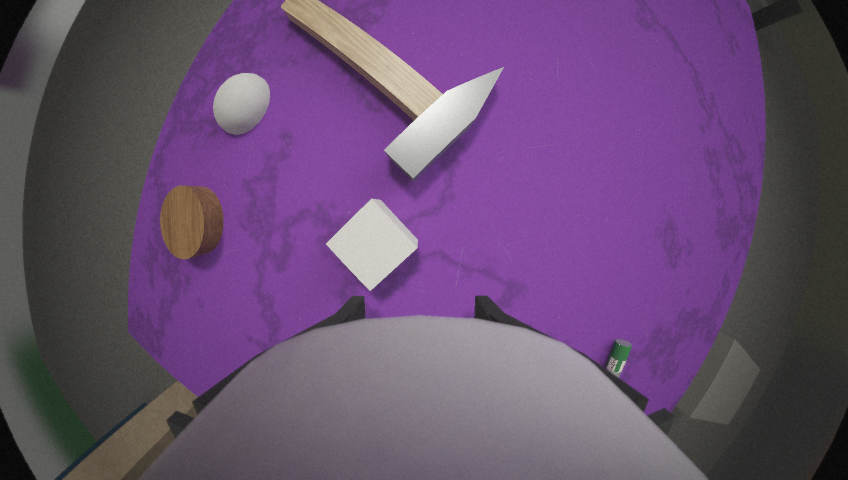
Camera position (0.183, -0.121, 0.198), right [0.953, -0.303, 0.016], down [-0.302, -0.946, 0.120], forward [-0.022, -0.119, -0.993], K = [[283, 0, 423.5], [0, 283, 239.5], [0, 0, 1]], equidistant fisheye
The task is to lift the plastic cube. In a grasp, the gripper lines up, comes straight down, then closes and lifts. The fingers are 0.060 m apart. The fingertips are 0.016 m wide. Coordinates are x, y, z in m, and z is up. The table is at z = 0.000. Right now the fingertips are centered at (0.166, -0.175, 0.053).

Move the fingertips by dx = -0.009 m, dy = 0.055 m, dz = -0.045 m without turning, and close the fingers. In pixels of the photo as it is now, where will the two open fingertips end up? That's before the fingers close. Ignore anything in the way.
(339, 215) and (426, 214)

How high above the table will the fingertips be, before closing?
0.008 m

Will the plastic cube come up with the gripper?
No

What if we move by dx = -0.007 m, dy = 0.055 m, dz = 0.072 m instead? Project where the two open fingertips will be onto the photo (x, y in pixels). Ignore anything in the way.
(239, 230) and (443, 228)

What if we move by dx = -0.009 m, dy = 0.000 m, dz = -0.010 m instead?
(354, 307) and (456, 308)
